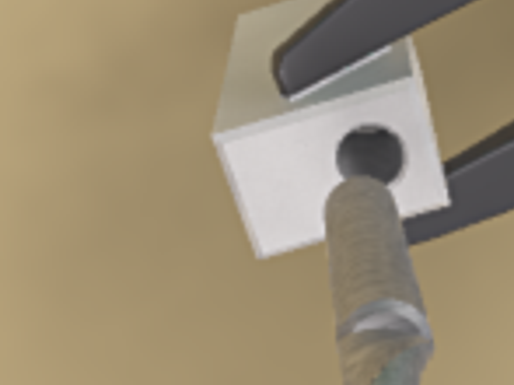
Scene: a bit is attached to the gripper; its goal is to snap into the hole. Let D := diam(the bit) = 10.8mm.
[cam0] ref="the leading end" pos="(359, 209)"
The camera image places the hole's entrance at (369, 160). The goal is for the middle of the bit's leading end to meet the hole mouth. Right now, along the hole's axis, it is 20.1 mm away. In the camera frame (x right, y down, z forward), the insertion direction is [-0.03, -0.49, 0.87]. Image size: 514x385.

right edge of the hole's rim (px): (403, 157)
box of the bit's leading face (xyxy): [330, 181, 388, 237]
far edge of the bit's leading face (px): (362, 237)
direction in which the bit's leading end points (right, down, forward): [-0.06, -0.40, 0.91]
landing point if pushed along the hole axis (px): (356, 160)
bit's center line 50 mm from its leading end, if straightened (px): (370, 380)
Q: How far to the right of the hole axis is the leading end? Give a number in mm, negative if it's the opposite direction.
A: -2.1
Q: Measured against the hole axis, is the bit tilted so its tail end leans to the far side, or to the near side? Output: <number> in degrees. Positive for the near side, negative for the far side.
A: +5
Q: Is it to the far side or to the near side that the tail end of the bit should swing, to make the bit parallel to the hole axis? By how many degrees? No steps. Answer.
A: far side, 5°
